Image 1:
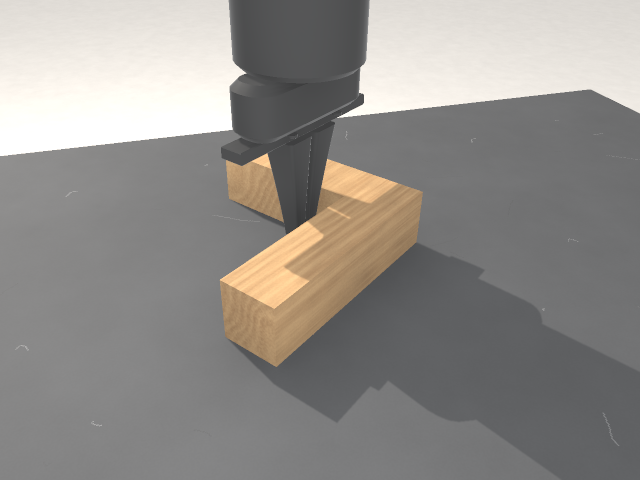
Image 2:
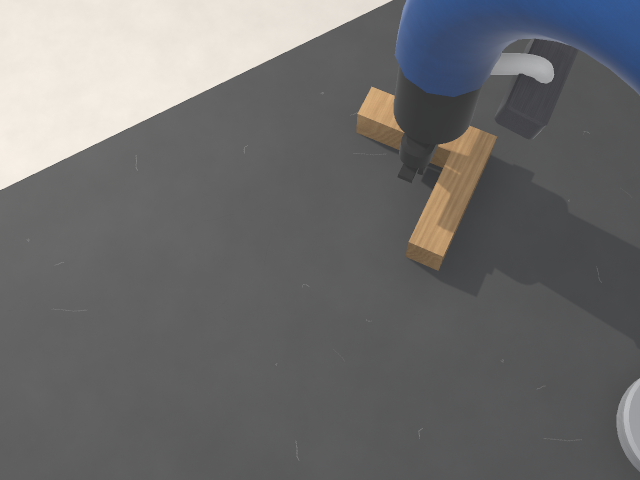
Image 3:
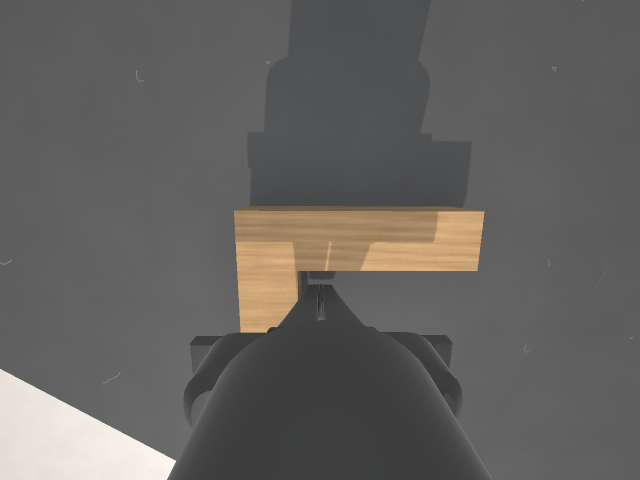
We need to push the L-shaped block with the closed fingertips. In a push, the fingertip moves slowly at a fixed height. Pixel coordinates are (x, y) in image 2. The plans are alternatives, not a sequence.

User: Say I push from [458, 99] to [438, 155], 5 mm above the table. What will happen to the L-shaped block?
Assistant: It slides along with almost no turn.

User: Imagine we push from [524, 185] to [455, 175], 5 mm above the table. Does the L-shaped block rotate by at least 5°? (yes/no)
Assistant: no

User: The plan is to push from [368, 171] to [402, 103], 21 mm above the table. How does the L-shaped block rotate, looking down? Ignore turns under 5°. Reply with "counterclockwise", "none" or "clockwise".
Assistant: clockwise

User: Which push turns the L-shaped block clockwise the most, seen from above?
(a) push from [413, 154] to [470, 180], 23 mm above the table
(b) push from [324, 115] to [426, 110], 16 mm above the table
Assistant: (b)

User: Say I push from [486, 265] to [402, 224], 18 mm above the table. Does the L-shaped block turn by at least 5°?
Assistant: Yes

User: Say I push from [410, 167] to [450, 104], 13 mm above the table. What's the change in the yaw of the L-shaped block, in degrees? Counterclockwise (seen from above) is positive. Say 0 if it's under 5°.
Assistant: -24
